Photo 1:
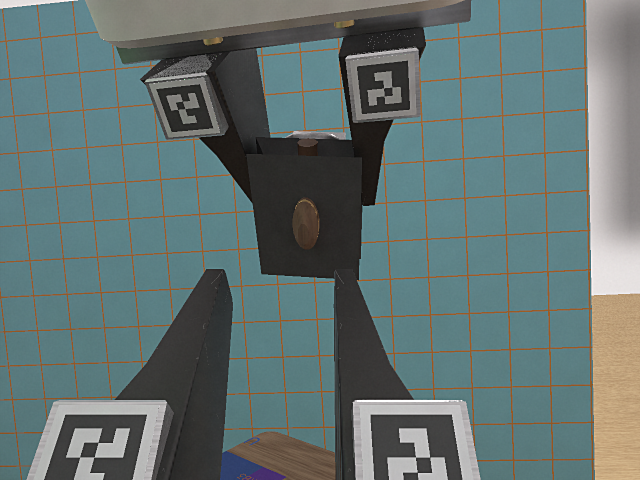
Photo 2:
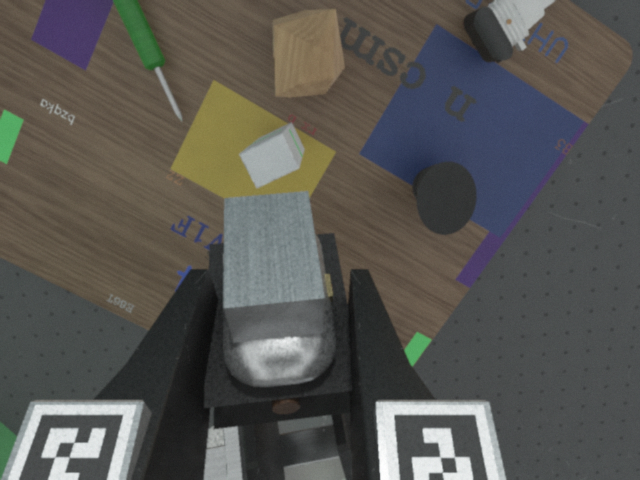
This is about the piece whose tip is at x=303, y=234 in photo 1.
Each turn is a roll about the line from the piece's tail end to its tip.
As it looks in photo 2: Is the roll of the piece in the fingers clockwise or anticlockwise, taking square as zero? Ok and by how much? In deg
anticlockwise, 7 degrees
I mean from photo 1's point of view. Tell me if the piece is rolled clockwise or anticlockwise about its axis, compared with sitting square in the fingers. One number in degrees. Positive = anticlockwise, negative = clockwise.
-7
